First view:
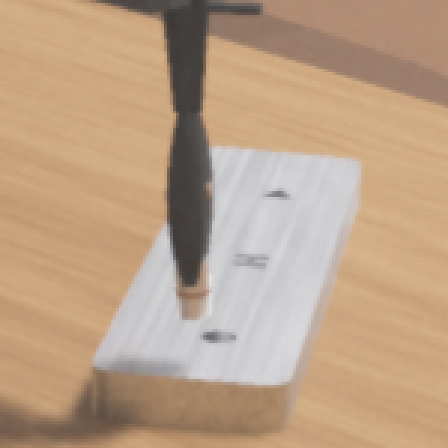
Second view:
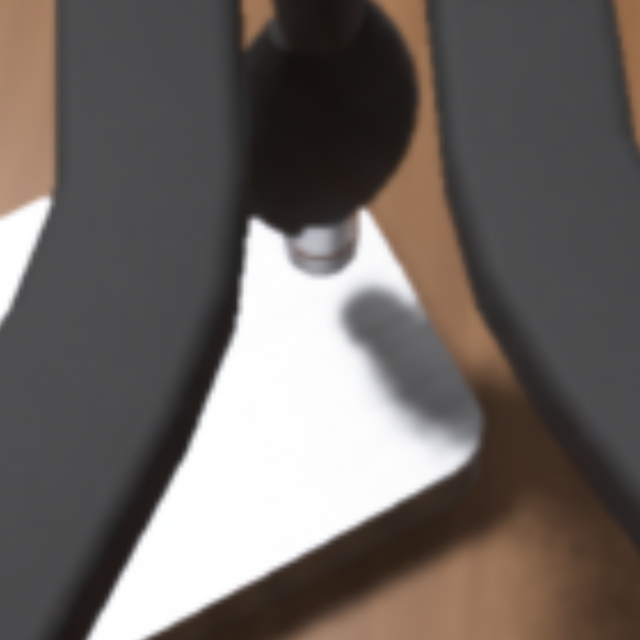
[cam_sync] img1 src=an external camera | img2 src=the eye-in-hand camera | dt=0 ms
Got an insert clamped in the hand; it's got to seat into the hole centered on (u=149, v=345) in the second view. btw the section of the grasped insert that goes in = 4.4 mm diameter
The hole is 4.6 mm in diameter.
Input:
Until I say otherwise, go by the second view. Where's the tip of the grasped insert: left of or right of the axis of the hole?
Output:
right
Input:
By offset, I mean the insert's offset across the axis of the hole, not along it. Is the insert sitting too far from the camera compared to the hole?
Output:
Yes
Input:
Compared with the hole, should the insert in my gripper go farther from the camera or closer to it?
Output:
It should go closer to the camera.
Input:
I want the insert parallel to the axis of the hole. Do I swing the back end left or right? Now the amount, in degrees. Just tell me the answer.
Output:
2° left
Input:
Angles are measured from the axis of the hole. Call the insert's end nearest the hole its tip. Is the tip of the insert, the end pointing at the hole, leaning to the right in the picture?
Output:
No
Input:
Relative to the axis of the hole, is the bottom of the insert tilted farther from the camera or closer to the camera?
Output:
farther
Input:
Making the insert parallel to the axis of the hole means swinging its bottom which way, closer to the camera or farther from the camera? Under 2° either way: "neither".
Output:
closer
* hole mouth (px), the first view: [218, 337]
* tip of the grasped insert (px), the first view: [193, 314]
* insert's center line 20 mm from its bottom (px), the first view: [189, 166]
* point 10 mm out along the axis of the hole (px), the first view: [222, 266]
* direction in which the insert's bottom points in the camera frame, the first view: [-0.04, 0.94, 0.35]
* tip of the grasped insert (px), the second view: [320, 242]
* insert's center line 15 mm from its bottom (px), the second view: [319, 132]
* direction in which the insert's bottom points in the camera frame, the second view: [0.00, 0.47, 0.88]
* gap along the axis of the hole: 0.7 cm
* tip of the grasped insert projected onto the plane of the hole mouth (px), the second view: [326, 292]
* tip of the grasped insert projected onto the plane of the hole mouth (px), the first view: [191, 365]
